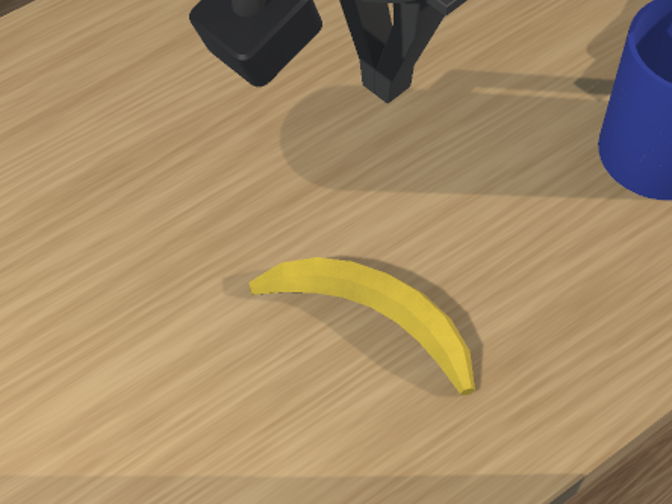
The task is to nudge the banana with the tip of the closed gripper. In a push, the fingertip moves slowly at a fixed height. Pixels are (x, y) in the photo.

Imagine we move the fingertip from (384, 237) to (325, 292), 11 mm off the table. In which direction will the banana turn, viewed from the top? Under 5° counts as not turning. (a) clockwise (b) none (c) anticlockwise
c
